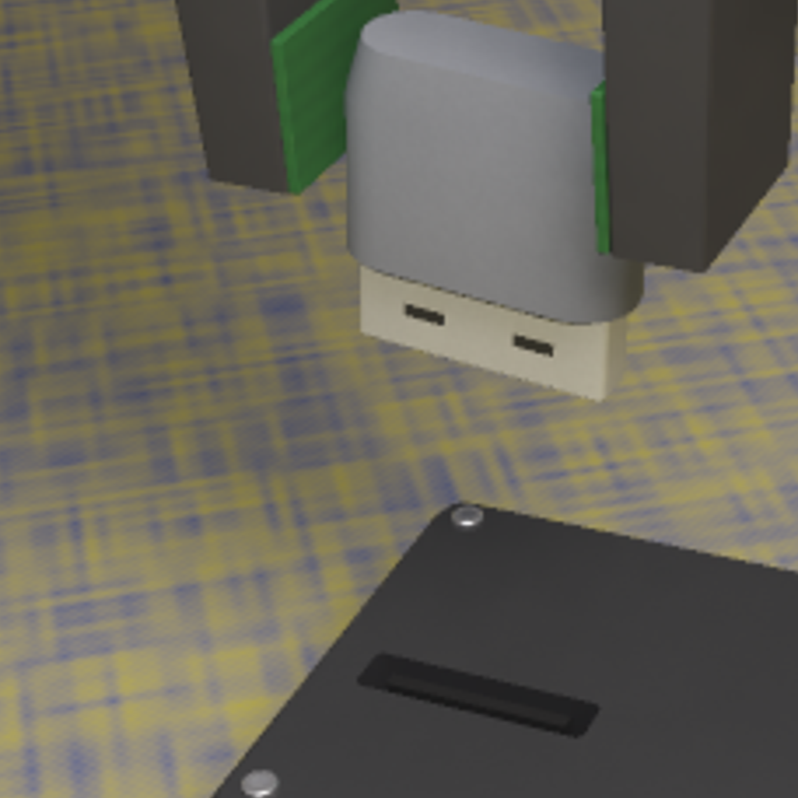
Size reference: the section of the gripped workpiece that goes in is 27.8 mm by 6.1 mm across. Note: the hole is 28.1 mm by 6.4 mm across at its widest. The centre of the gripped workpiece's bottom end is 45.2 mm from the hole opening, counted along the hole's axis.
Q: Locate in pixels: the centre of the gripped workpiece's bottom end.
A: (490, 354)
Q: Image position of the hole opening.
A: (477, 694)
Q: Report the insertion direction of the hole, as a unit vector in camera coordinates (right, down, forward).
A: [0.04, 0.84, 0.55]
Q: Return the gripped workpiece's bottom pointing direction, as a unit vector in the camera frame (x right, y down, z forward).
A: [-0.03, 0.82, 0.57]
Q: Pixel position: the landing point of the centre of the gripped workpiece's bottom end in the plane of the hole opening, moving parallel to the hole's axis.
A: (509, 699)
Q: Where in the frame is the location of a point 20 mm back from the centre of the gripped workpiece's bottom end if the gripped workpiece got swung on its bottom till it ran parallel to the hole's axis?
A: (481, 177)
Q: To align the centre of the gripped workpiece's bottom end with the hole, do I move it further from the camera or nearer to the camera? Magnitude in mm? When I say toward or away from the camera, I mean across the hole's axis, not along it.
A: 1.4 mm further
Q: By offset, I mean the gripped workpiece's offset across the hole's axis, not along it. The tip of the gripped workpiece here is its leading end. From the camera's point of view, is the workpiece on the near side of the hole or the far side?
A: The near side.
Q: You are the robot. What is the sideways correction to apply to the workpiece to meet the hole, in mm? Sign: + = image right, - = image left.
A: -3.6 mm
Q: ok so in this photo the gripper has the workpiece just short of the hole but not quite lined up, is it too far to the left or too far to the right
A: too far to the right
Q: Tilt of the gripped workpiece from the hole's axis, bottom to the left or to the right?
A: left
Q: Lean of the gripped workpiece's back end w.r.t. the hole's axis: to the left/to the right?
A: right
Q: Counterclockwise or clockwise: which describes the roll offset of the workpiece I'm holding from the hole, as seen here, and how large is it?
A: Clockwise, 2.2°.
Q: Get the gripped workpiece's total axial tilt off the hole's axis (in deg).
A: 4.5
